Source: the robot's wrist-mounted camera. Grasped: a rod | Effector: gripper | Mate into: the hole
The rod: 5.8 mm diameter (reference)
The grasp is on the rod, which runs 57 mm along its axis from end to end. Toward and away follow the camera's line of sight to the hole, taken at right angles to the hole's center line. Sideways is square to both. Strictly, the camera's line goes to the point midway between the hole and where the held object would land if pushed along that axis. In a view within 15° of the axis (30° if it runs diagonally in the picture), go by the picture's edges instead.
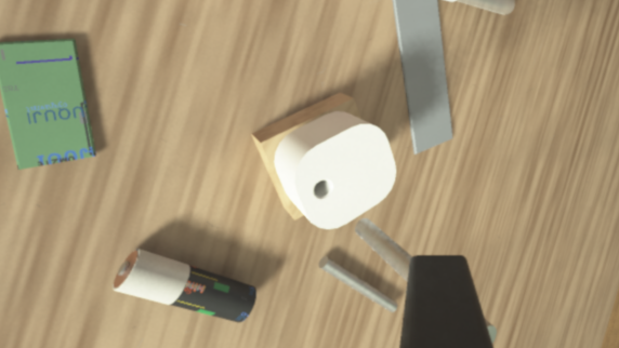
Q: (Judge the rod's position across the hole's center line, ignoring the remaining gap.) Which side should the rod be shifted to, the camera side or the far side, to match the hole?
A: The camera side, 4.6 mm.

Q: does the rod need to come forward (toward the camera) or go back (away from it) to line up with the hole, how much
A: forward, 4.6 mm

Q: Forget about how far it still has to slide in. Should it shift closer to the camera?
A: Yes
